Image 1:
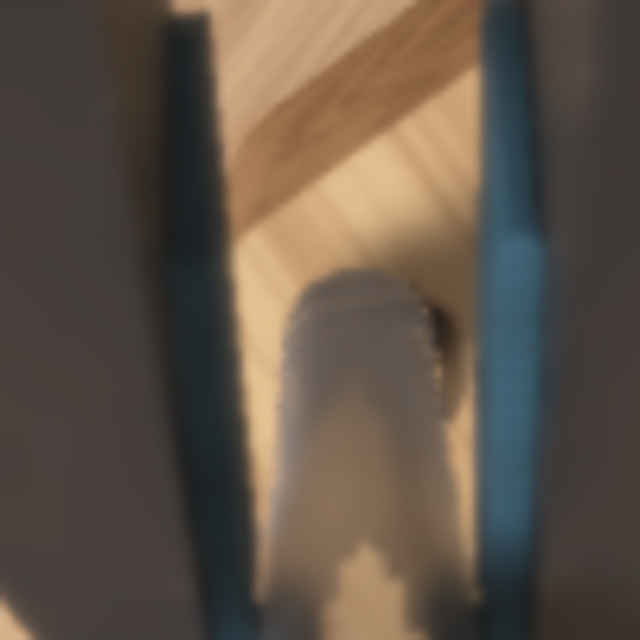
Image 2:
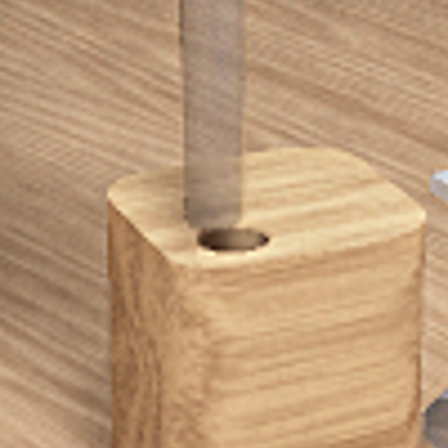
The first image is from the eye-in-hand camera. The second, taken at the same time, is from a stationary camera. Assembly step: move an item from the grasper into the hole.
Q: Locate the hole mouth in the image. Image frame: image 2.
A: [233, 238]
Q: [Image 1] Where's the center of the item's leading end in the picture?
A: [358, 340]
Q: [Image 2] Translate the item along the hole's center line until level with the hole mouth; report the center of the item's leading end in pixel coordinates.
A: [213, 240]
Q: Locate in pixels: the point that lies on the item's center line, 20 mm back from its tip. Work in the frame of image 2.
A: [213, 114]
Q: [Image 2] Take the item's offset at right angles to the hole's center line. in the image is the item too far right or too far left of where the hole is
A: too far left
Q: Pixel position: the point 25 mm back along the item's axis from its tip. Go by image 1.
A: [361, 422]
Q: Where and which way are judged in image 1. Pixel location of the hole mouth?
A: [382, 375]
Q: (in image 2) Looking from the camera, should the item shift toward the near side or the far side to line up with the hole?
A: Far side
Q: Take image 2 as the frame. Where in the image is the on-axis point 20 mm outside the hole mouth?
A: [233, 133]
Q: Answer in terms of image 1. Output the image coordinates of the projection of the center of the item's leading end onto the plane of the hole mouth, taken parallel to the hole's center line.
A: [357, 329]
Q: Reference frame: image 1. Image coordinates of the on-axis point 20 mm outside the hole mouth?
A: [386, 441]
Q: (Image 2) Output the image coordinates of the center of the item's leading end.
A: [213, 220]
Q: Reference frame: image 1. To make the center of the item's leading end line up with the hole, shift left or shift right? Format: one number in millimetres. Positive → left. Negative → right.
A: -1.7
